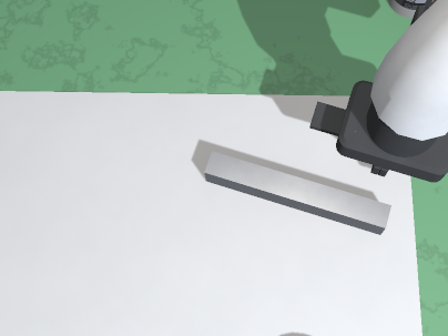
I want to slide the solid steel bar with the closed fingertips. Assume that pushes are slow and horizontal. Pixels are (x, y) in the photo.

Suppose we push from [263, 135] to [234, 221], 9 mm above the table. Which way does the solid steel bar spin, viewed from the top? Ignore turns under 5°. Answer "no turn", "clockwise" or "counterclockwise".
counterclockwise
